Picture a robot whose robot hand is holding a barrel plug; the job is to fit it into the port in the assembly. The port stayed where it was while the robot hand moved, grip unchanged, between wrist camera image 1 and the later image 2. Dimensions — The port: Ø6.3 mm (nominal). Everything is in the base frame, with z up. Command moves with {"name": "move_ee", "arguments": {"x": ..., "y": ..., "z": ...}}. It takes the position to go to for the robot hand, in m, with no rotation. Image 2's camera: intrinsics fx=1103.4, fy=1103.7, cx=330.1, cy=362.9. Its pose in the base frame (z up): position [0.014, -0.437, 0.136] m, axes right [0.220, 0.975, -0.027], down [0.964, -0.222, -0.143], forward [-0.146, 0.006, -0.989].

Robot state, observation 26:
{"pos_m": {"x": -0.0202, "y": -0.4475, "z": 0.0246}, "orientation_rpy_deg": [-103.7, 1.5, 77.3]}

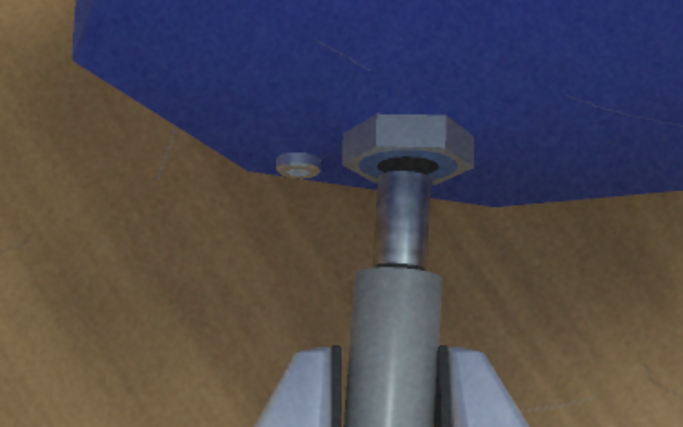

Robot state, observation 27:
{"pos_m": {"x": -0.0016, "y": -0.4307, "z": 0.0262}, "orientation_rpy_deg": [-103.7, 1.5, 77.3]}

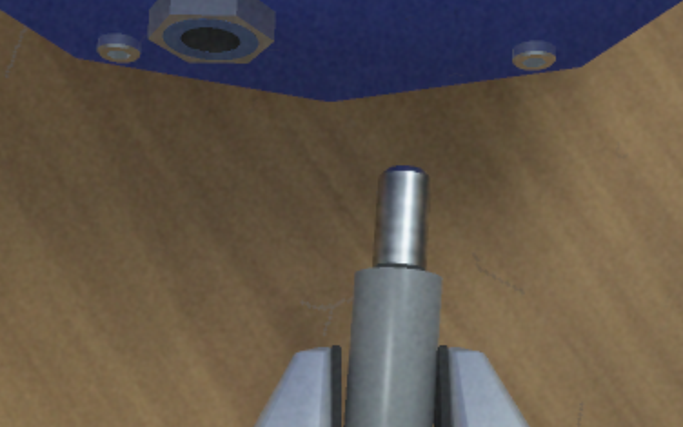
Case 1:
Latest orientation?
[-103.7, 1.5, 77.3]

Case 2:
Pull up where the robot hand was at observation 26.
{"x": -0.0202, "y": -0.4475, "z": 0.0246}

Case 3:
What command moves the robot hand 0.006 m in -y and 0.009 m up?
{"name": "move_ee", "arguments": {"x": -0.0016, "y": -0.4367, "z": 0.0352}}
